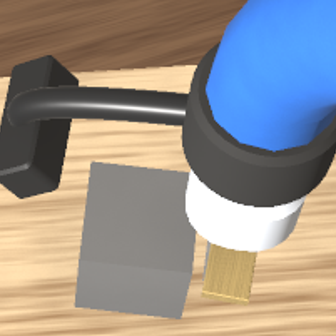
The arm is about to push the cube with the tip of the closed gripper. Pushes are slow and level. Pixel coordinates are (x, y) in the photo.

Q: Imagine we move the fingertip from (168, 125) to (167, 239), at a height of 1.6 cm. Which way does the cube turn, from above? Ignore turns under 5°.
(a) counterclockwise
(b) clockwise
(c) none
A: b
